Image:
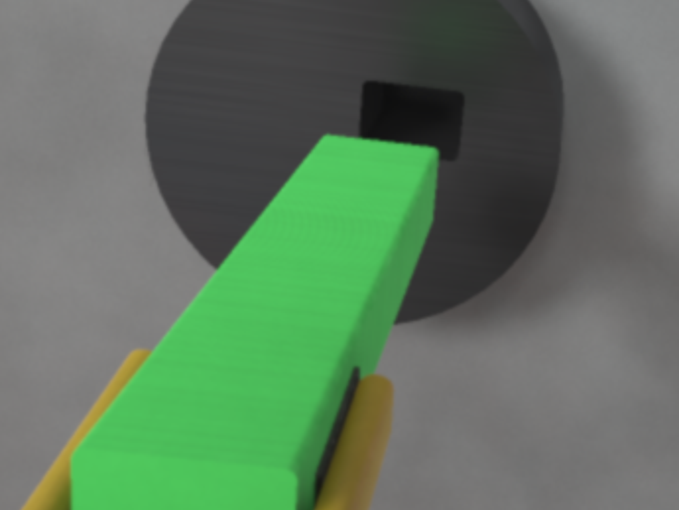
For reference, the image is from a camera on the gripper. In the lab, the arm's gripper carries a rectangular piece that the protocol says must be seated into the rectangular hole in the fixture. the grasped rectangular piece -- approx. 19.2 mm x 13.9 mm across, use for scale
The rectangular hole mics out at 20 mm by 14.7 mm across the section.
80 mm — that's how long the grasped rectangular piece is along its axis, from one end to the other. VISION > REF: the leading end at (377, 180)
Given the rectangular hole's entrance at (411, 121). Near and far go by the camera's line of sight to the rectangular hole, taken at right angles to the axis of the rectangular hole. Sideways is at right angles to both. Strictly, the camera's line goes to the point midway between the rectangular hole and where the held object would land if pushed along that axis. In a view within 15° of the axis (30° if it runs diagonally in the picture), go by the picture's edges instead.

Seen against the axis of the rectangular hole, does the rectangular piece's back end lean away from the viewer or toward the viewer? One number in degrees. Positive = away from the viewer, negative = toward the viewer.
0

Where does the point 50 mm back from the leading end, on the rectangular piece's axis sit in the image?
(286, 342)

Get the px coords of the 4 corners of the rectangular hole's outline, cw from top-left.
(362, 79), (465, 91), (458, 162), (357, 150)

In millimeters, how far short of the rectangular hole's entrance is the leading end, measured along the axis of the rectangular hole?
30.9 mm

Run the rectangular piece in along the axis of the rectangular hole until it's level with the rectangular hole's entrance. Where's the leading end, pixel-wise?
(411, 121)
